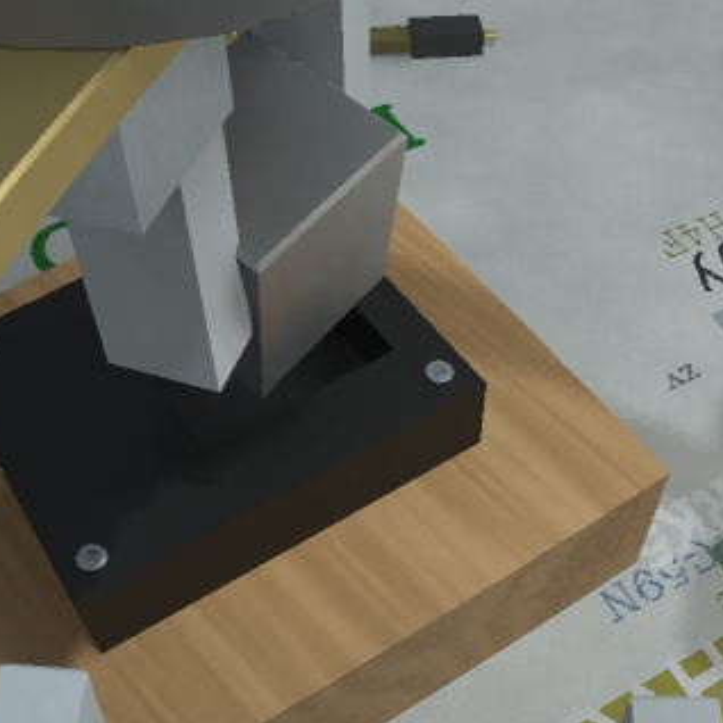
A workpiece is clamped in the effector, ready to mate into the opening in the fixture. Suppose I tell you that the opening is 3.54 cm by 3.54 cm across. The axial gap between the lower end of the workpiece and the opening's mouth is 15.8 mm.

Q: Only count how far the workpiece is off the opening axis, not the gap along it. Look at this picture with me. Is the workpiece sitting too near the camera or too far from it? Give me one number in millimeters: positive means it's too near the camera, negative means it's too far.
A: +5.4 mm
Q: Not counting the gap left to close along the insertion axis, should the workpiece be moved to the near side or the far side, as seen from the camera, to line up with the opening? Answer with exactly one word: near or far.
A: far
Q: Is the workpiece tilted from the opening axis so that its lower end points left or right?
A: left
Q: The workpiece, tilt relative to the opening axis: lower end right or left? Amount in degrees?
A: left, 3°
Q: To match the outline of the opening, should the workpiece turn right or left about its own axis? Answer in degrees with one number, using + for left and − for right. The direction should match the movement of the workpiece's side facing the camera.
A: 17
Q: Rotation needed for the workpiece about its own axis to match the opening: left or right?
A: left
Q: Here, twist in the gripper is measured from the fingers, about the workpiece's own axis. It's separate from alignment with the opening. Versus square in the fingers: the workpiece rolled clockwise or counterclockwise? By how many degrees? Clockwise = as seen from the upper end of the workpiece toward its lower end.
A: clockwise, 19°
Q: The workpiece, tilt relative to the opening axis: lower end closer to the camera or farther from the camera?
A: farther
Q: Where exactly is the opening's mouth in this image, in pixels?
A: (247, 329)
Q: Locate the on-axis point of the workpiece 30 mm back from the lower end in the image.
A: (253, 168)
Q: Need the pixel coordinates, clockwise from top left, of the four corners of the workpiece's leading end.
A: (136, 291), (251, 185), (376, 278), (262, 393)
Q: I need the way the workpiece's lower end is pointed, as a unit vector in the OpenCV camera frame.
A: [-0.08, 0.33, 0.94]
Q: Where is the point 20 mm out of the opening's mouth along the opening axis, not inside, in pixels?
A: (234, 242)
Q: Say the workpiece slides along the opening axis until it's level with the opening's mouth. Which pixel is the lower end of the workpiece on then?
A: (265, 351)
